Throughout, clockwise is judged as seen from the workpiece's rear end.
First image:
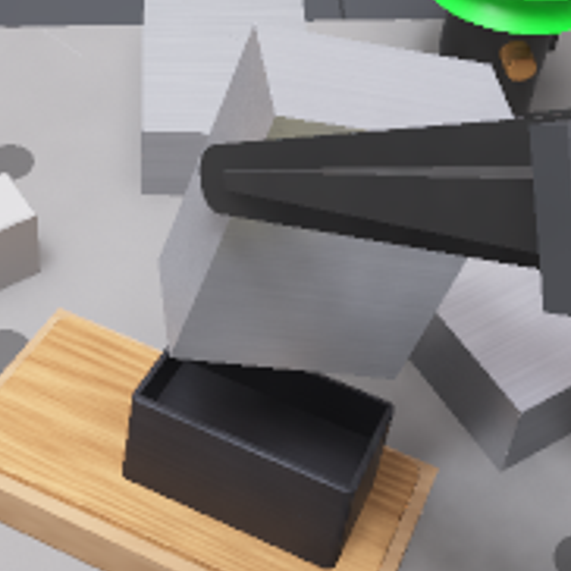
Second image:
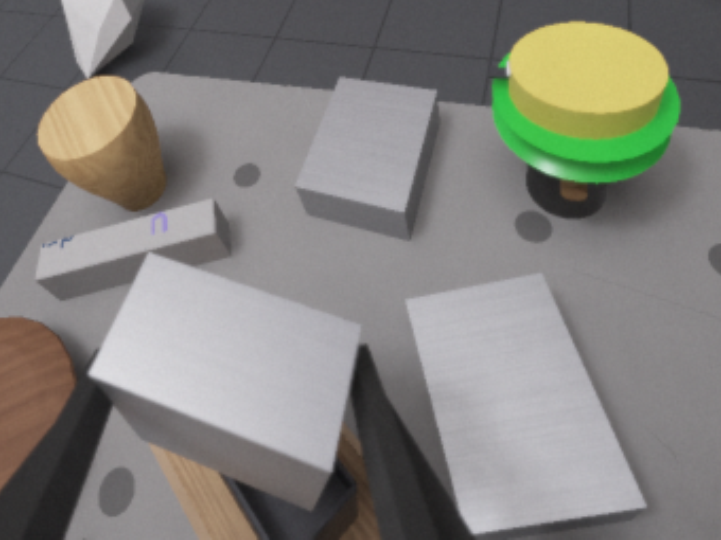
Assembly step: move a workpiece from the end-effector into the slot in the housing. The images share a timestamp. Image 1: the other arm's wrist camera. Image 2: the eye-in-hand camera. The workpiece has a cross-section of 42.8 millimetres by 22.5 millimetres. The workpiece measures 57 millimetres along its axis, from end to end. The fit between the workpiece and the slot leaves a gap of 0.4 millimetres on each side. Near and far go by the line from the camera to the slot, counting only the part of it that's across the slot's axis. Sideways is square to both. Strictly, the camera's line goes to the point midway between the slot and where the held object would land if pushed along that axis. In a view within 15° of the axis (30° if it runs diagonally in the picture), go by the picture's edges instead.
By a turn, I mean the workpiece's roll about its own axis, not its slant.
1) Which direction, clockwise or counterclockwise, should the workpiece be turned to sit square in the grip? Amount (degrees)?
Counterclockwise, 19°
